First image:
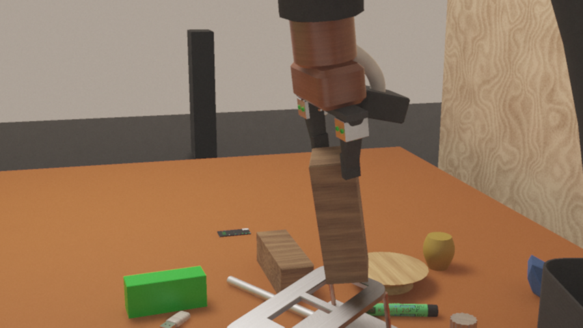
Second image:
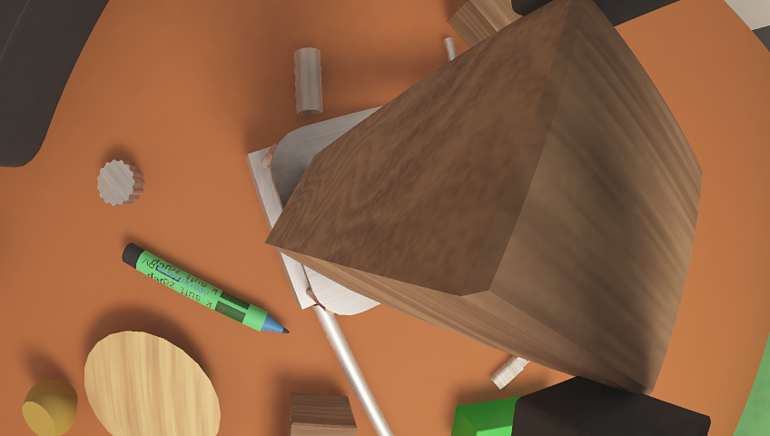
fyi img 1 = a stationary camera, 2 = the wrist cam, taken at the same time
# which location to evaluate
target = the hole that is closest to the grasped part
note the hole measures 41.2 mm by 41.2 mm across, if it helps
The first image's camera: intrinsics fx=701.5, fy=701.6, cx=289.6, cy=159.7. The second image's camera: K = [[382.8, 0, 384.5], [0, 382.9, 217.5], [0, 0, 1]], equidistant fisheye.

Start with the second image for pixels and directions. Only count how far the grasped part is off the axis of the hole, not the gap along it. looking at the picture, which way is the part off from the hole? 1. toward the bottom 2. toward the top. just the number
1
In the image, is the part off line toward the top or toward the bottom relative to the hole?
Toward the bottom
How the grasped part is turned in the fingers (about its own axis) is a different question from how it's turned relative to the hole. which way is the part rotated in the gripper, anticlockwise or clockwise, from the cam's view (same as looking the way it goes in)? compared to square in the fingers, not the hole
clockwise
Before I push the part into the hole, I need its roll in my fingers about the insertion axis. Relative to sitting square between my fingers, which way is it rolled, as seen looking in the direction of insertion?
Clockwise
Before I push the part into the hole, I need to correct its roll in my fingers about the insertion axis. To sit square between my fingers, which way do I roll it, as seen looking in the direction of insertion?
Counterclockwise
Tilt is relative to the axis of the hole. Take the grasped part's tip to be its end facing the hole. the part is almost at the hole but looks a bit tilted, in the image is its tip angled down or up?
its tip is angled down.
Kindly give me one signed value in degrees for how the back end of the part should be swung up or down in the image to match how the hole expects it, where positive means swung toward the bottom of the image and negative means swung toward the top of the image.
+2°
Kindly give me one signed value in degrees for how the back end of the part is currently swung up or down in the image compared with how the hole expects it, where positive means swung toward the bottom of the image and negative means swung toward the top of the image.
-2°
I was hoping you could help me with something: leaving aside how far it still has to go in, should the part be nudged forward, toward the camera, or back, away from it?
back
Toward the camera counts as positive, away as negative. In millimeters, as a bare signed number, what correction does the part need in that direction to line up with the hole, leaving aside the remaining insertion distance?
-16.1
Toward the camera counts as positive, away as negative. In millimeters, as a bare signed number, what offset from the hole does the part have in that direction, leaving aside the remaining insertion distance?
16.1
